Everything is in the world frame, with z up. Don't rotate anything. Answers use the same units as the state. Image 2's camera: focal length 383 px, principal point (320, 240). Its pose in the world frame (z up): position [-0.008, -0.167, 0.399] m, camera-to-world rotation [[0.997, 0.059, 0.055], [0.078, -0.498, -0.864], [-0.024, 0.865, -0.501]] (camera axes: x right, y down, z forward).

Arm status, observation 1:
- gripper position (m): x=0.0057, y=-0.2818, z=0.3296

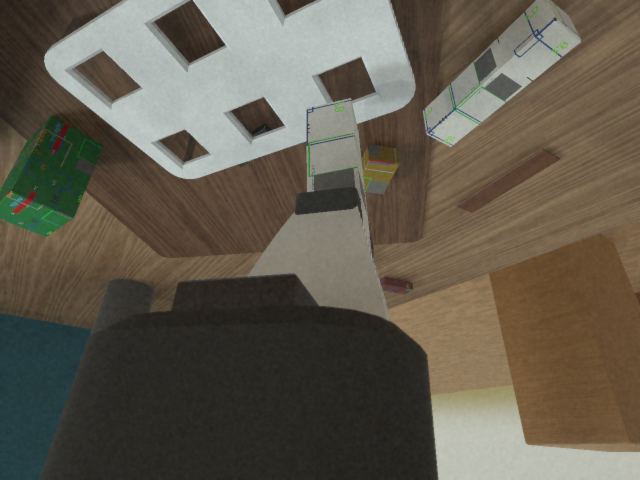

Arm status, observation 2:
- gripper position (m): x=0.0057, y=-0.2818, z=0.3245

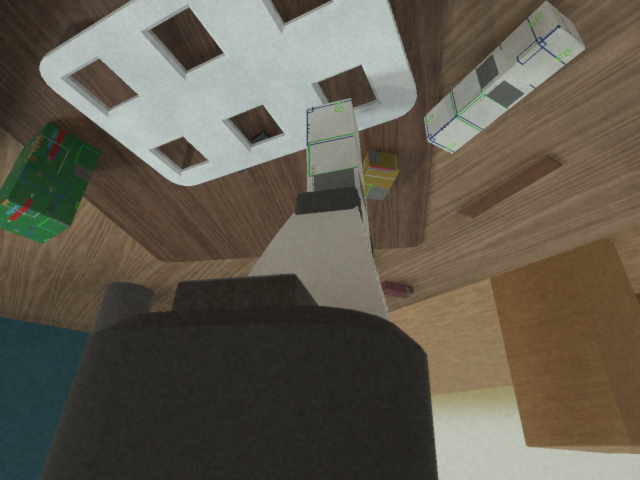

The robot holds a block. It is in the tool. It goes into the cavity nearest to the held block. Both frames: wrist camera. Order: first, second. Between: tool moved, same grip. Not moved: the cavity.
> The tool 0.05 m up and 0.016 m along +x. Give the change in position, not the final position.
x=0.0160, y=0.0000, z=0.0500

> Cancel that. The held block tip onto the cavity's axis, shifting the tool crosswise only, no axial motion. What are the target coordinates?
x=0.0116, y=-0.2782, z=0.3245
